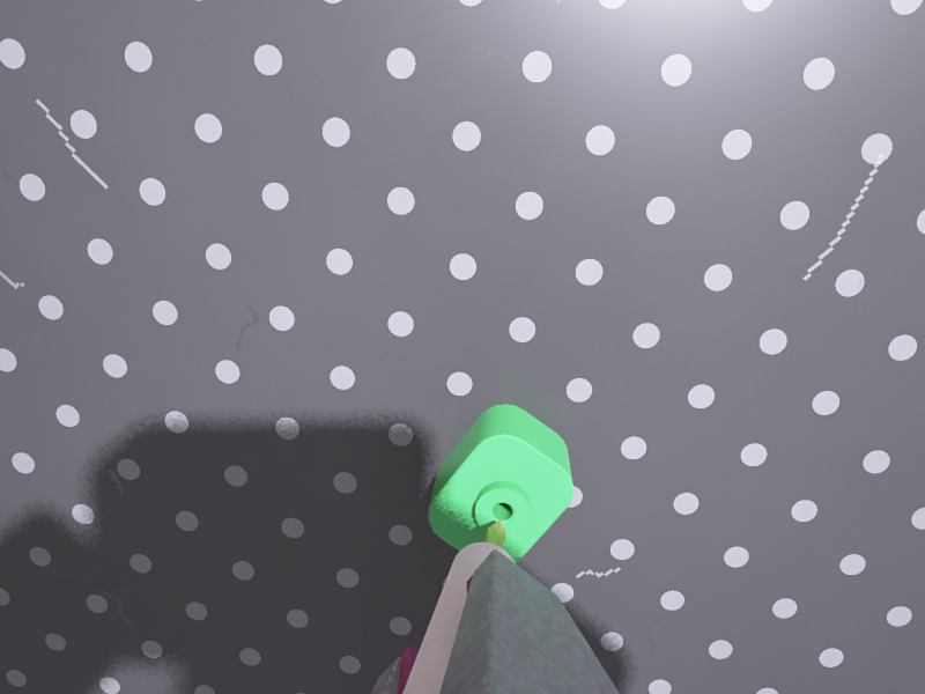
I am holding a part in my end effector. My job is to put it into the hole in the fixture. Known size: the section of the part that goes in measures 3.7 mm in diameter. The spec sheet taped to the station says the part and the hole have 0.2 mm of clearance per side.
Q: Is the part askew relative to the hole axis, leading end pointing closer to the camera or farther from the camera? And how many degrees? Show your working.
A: If it were straight, the part would be seen about 32° from end-on
It's seen about 27° from end-on
Its back end leans 32 - 27 = 5° closer to the camera, so its leading end points farther from the camera
So: 5° farther
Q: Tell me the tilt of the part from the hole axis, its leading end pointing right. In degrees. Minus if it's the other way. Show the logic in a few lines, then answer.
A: Leading end at (499, 521)
10 mm back along its center line: (492, 546)
If it were straight, that would be at (498, 551)
The difference has a component of 6.2 px left
At about 5.61 px/mm, that's 6.2 / 5.61 = 1.1 mm
Its back end leans asin(1.1 / 10) = 6° that way, so its leading end points right
So: 6
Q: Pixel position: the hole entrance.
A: (502, 512)
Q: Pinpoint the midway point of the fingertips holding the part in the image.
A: (467, 634)
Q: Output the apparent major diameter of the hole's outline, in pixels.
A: 20
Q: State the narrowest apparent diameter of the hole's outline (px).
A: 18
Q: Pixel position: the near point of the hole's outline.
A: (502, 504)
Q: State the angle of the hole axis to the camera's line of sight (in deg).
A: 31
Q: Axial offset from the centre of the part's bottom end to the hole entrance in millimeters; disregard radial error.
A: 3.6 mm
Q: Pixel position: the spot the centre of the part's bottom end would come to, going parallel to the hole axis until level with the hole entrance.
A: (500, 511)
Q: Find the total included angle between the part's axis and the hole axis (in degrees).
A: 8
